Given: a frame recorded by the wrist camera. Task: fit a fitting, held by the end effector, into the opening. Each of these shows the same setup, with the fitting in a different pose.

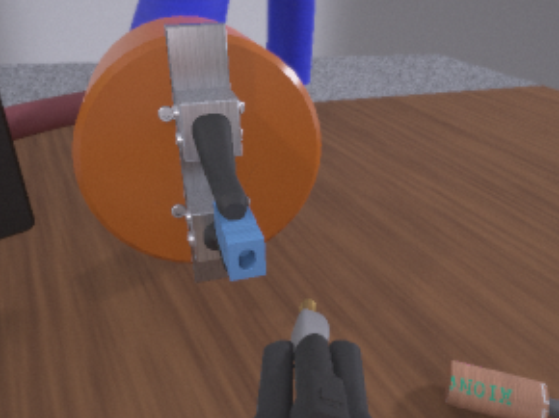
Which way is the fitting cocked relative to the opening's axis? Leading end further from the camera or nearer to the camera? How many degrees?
17 degrees further

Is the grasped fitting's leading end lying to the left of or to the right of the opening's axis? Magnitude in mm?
7.9 mm right

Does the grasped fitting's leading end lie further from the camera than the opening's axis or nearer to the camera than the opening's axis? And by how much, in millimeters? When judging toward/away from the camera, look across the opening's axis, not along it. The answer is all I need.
19.0 mm further

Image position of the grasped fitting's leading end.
(307, 307)

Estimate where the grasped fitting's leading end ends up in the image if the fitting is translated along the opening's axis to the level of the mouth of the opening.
(306, 306)

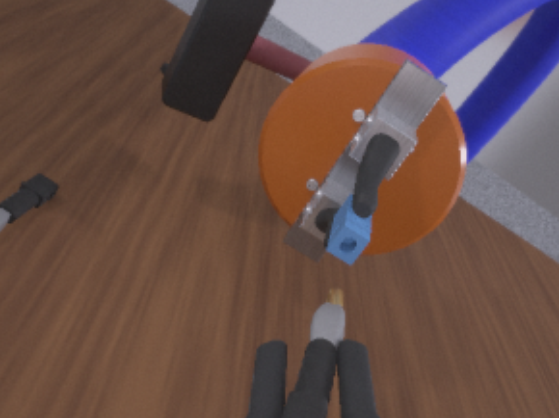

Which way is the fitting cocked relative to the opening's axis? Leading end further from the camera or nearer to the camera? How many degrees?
1 degree nearer

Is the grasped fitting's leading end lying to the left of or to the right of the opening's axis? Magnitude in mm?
1.0 mm left

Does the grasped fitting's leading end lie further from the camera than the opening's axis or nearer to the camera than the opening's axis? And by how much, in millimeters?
2.3 mm further

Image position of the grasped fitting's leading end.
(336, 296)

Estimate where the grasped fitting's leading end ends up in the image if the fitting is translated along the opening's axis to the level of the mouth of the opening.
(343, 252)

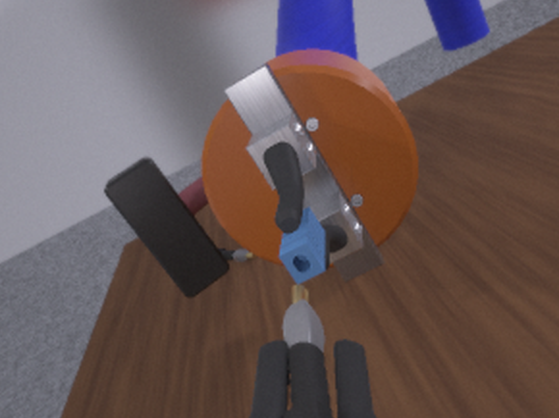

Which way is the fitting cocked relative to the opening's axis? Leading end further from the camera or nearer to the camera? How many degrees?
5 degrees nearer

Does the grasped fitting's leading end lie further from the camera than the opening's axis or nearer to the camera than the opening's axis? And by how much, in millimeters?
1.3 mm further

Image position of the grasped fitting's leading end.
(299, 291)

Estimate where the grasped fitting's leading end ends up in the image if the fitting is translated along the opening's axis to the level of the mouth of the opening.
(301, 268)

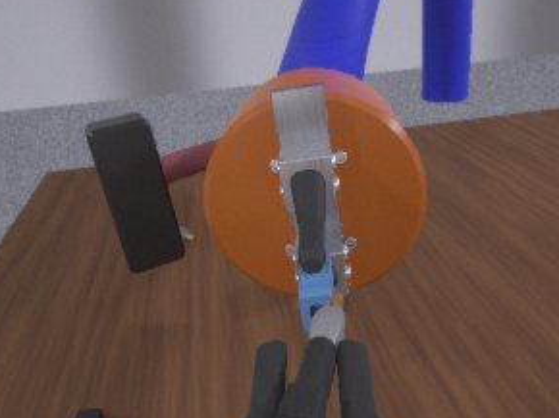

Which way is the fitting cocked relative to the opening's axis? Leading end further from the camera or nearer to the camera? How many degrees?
4 degrees further

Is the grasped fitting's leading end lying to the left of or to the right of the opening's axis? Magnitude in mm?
4.6 mm right

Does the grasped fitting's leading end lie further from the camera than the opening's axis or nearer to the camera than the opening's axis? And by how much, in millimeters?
4.1 mm nearer

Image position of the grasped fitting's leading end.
(336, 300)

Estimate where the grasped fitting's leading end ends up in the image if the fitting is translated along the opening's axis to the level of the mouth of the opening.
(336, 297)

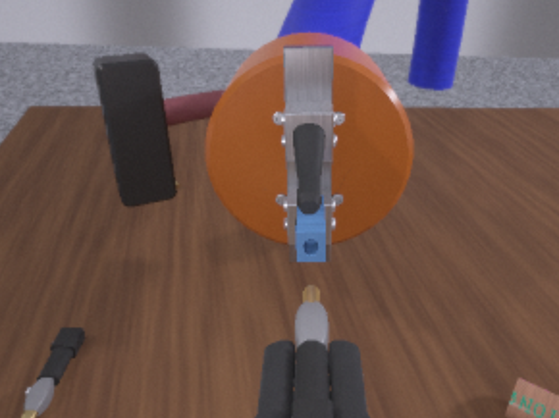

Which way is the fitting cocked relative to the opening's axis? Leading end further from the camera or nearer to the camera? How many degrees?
0 degrees

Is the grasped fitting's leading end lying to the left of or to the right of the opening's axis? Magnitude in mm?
0.0 mm

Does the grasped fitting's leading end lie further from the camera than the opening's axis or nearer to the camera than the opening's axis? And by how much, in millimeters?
0.0 mm

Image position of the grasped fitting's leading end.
(311, 293)

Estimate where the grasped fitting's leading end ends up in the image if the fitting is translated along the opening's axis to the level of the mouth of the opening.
(311, 247)

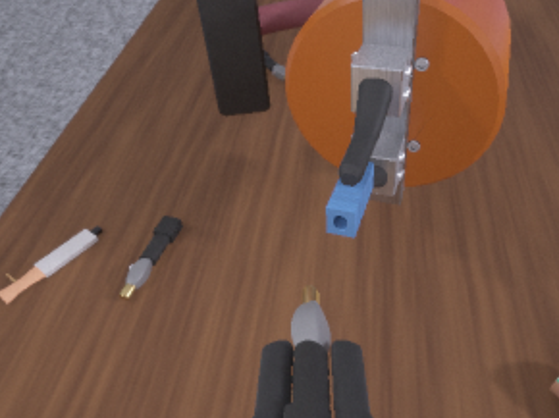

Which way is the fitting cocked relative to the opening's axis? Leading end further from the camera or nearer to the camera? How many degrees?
20 degrees further

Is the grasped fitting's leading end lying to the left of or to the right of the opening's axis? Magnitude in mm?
0.4 mm left

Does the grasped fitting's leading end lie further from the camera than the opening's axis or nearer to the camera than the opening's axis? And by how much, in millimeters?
1.1 mm nearer

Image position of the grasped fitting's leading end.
(310, 293)

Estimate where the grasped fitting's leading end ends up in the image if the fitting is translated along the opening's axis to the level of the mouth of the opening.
(340, 219)
